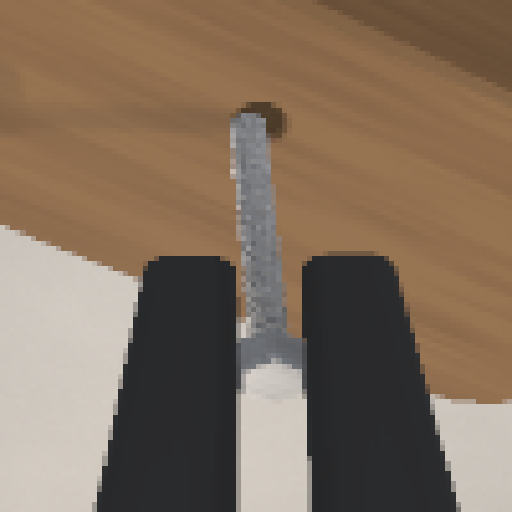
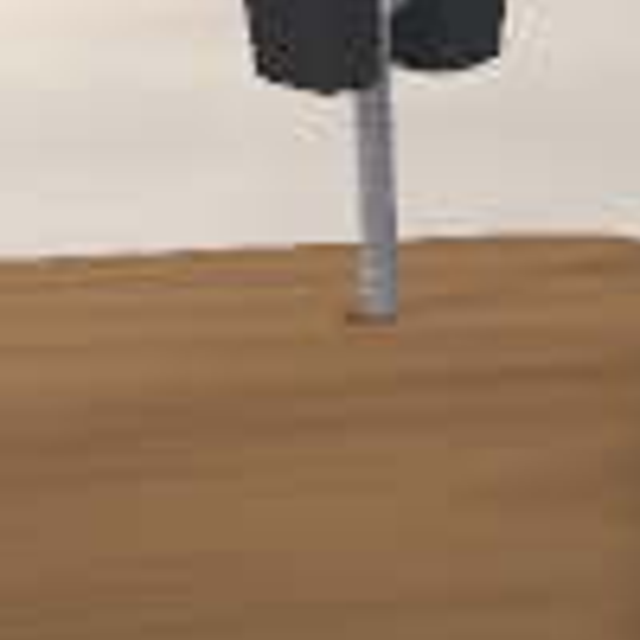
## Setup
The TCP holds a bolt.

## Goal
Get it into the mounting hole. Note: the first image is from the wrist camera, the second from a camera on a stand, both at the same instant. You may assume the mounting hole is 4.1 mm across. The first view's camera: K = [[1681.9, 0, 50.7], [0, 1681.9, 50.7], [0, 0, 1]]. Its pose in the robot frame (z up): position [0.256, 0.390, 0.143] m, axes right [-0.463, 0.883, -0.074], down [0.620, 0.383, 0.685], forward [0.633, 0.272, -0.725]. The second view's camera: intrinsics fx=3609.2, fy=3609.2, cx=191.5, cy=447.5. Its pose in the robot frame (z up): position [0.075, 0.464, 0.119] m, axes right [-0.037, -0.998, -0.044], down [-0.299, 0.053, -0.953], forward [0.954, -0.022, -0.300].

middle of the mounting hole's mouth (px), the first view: [259, 123]
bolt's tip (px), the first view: [247, 124]
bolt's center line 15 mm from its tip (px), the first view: [260, 260]
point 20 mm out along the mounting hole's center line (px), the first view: [264, 319]
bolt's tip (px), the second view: [381, 310]
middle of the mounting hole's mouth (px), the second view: [370, 315]
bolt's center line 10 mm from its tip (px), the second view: [376, 184]
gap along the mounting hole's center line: 0.3 mm
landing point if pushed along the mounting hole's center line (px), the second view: [381, 313]
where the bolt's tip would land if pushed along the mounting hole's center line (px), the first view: [247, 122]
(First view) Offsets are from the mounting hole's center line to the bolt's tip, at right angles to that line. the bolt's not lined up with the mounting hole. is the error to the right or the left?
to the left
